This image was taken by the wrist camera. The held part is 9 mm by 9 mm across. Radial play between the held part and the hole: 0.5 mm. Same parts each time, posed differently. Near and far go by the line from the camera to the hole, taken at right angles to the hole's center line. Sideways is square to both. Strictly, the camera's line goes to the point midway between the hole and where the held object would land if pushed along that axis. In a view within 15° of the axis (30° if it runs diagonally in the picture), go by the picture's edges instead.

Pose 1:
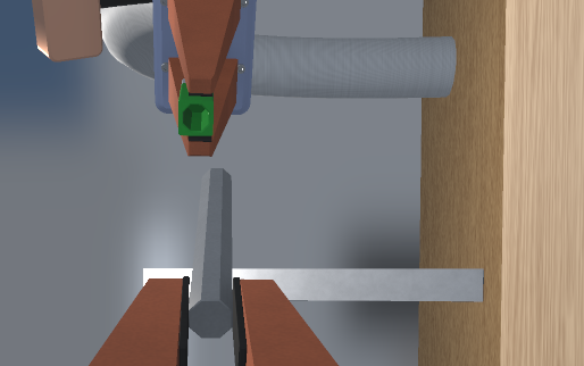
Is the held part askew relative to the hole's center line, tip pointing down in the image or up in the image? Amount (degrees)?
0°
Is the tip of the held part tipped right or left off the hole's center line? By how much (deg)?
1° right
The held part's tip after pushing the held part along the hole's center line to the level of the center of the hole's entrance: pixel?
(215, 128)

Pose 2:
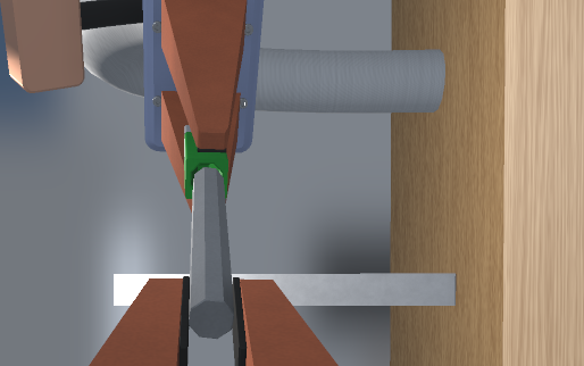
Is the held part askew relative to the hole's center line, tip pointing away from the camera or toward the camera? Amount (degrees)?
0°
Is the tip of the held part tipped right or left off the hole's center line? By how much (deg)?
2° right
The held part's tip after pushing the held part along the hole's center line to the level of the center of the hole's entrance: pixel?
(207, 171)

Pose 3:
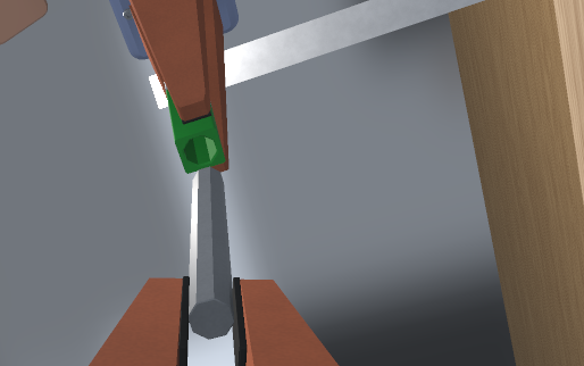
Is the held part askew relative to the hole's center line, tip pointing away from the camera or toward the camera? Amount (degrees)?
18° away
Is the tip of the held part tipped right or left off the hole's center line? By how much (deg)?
4° right
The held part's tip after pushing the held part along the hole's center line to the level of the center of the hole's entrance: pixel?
(203, 157)

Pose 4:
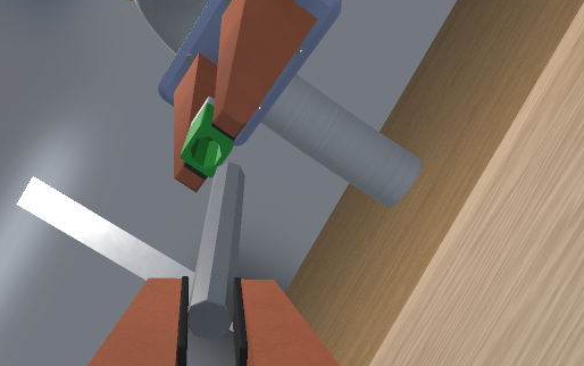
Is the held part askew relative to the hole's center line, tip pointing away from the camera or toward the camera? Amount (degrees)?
0°
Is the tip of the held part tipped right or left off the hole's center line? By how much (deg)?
0°
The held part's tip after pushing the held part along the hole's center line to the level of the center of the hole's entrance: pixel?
(233, 148)

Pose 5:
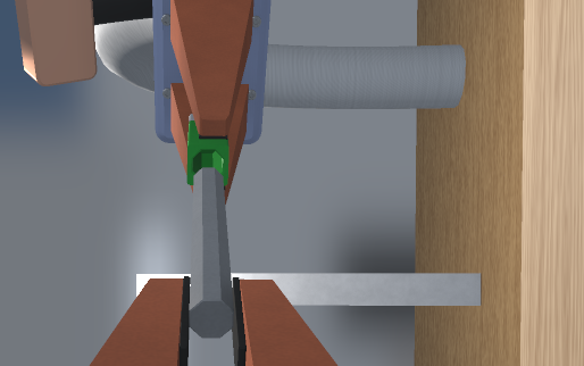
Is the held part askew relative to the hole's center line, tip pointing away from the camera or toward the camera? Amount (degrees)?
0°
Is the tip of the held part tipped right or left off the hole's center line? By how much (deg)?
0°
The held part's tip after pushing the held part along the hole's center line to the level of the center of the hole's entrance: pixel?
(207, 165)

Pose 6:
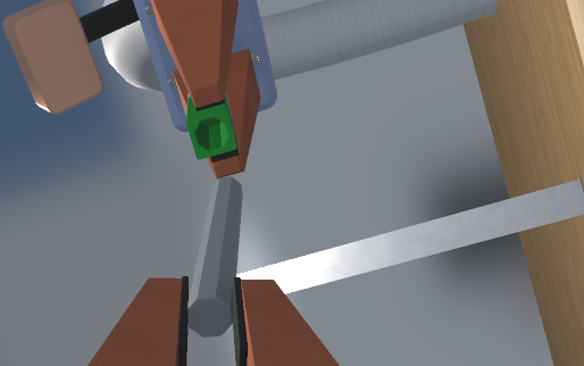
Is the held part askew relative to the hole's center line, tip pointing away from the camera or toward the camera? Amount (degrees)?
3° away
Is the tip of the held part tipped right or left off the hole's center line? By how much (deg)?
4° right
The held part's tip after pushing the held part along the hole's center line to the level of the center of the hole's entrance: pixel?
(226, 175)

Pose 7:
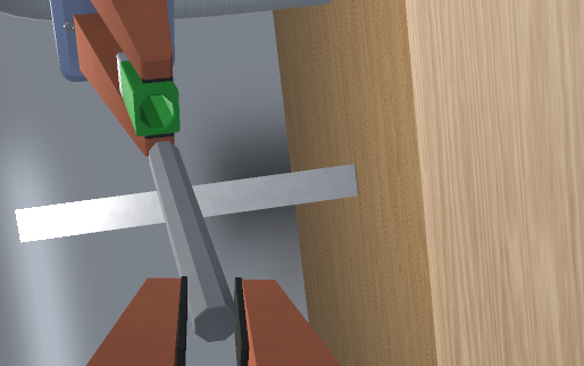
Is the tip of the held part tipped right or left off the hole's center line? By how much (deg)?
2° right
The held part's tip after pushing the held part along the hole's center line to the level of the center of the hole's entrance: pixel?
(159, 146)

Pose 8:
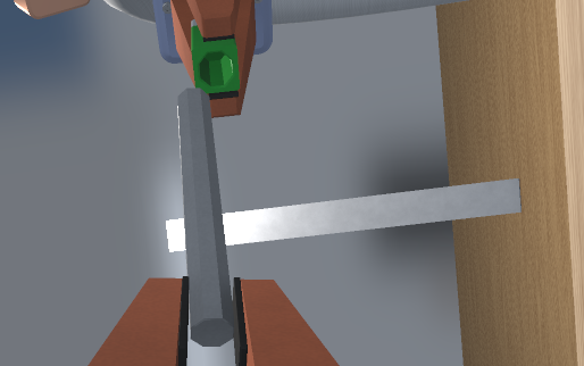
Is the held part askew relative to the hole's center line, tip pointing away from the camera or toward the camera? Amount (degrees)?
15° toward
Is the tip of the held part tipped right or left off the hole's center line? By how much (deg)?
2° left
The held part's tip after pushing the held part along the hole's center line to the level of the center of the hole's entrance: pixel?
(193, 84)
